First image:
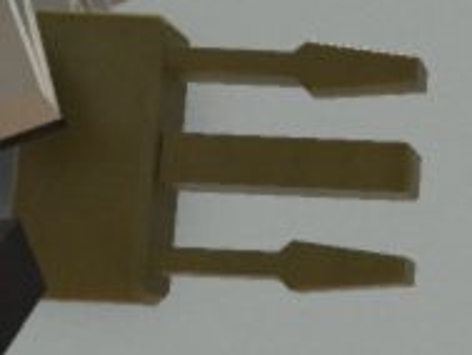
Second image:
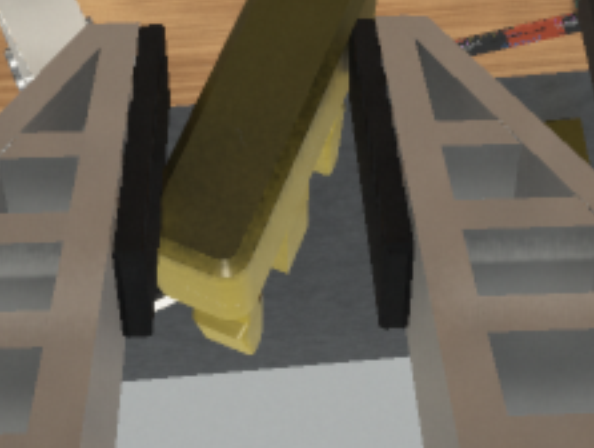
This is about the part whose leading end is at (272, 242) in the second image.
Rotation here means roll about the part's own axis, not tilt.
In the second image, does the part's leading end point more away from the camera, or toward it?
away

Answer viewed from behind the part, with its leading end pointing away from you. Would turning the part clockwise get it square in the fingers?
no

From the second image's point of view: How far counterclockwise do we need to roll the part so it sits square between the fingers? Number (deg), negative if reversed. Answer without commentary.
24

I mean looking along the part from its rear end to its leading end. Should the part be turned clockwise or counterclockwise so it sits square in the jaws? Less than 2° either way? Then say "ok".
counterclockwise
